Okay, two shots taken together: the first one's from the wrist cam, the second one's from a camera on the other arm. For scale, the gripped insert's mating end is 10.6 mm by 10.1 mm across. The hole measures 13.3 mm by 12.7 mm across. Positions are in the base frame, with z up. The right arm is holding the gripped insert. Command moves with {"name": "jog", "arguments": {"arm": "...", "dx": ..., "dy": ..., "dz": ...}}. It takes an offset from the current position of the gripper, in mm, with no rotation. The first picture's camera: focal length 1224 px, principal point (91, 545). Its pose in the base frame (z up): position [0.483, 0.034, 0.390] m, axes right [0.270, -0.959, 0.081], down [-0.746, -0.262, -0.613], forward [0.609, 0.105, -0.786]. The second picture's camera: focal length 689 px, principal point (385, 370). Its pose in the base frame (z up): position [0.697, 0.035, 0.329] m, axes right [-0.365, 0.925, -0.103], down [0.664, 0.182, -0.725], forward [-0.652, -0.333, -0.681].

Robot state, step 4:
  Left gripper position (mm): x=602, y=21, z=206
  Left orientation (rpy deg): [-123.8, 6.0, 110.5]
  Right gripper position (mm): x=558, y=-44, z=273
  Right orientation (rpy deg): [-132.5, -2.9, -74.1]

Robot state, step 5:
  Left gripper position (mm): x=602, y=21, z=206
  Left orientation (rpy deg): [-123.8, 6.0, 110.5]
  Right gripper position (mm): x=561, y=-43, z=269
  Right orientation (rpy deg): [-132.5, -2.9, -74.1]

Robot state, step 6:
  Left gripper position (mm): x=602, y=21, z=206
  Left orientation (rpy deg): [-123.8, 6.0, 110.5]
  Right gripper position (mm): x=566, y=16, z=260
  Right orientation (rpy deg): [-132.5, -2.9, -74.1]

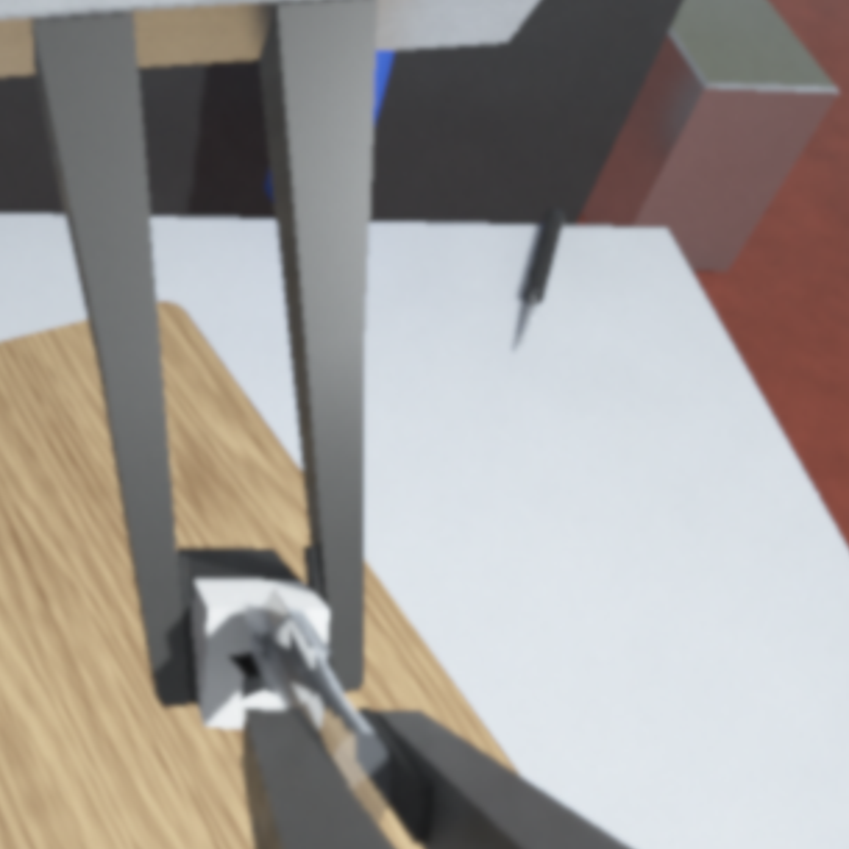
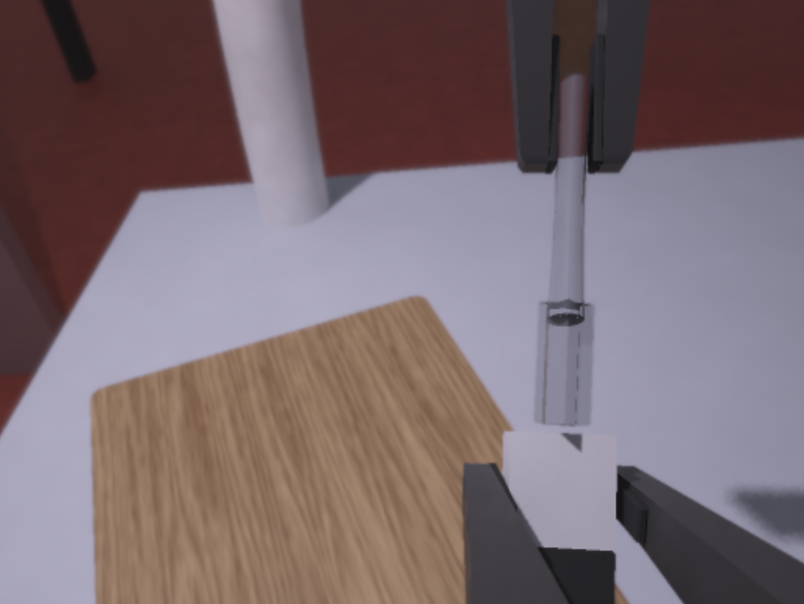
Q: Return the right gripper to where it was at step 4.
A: {"name": "jog", "arguments": {"arm": "right", "dx": -8, "dy": -60, "dz": 13}}
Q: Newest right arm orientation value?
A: [-132.5, -2.9, -74.1]
